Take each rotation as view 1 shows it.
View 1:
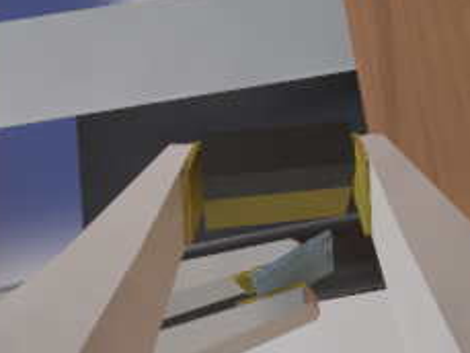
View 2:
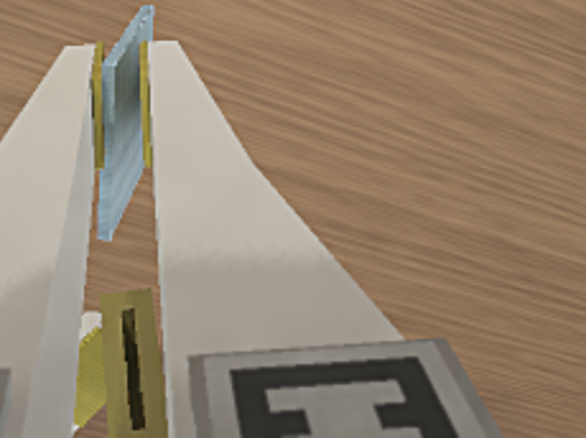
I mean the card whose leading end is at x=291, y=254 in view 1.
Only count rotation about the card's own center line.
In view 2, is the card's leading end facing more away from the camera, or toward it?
Away
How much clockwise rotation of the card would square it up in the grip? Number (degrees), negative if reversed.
16.6
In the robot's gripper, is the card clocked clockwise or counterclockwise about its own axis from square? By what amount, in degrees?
16.6 degrees counterclockwise
